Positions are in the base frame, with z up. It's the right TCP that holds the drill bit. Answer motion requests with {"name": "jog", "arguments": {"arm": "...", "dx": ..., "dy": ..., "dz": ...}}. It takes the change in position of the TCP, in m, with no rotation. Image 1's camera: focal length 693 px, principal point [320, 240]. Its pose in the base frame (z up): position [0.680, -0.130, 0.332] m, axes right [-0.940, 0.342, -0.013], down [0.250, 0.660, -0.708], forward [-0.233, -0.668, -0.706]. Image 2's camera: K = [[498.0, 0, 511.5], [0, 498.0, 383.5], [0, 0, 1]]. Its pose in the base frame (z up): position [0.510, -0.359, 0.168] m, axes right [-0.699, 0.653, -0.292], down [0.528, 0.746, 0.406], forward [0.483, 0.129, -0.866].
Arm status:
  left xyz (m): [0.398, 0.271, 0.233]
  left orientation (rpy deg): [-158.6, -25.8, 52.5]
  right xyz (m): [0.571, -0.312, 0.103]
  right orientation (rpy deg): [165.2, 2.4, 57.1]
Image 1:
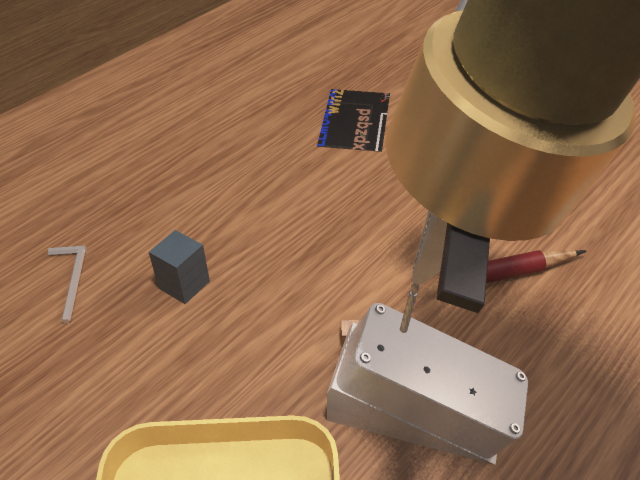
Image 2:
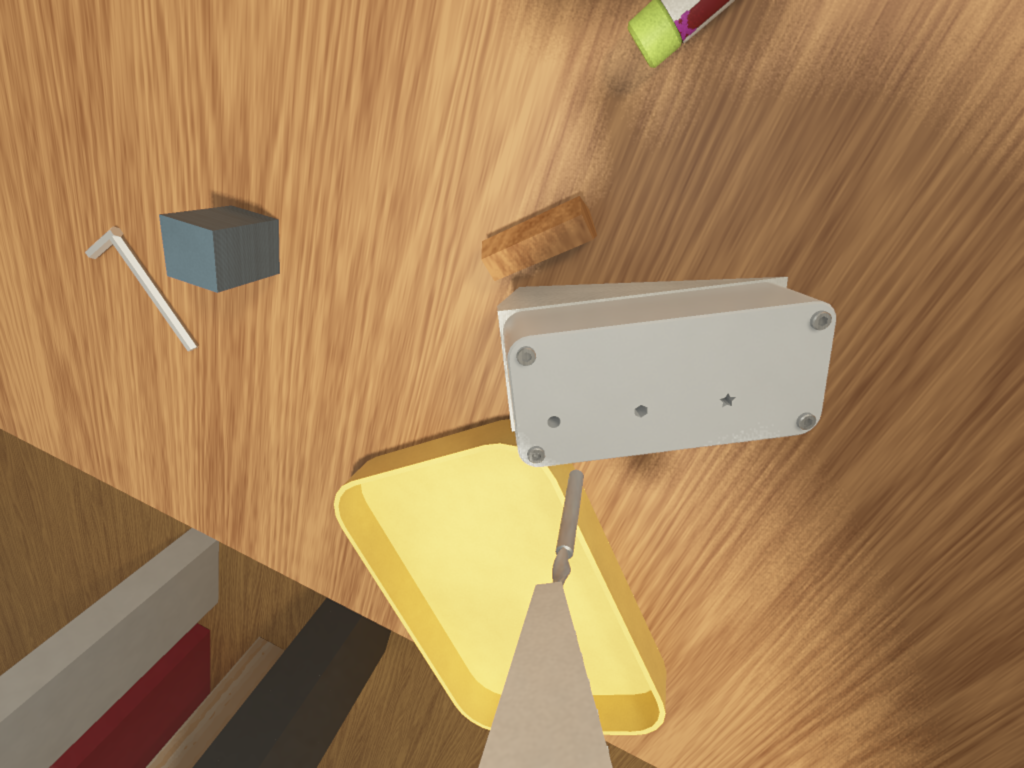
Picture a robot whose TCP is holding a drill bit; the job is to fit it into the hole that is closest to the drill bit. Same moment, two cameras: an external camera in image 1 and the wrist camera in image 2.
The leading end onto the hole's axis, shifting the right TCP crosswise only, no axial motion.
{"name": "jog", "arguments": {"arm": "right", "dx": 0.000, "dy": -0.004, "dz": 0.001}}
